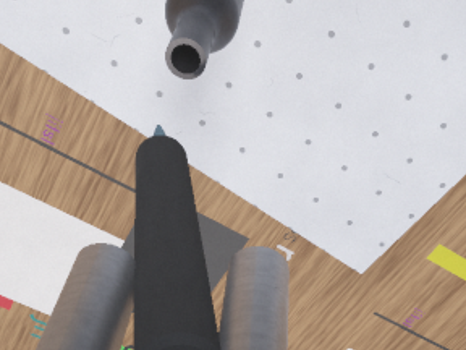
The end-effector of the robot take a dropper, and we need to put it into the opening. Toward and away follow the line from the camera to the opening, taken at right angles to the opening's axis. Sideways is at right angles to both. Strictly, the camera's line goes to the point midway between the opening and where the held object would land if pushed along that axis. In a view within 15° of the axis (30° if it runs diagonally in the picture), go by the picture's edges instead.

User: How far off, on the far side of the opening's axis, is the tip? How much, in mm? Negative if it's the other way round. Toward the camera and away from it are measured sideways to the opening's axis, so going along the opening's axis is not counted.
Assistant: 7.8

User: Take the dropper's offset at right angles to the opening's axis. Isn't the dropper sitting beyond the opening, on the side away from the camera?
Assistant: Yes

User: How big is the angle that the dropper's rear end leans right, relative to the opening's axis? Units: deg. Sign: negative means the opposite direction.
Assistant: 7

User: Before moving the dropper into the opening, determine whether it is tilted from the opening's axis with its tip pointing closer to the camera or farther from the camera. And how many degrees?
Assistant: Farther, 12 degrees

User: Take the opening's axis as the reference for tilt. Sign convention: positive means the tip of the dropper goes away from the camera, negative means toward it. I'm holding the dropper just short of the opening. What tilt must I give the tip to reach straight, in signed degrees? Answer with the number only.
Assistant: -12

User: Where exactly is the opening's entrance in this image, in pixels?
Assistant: (185, 59)

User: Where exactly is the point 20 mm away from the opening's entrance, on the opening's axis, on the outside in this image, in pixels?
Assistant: (174, 89)

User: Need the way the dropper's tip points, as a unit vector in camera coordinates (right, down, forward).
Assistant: [-0.21, -0.55, 0.81]

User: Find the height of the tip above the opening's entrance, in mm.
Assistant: 25.5 mm

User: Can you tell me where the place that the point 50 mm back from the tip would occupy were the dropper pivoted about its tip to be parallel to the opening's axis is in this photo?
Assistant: (112, 250)

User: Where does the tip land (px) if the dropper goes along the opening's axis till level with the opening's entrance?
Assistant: (174, 85)

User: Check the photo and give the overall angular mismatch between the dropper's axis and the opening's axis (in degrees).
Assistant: 14 degrees
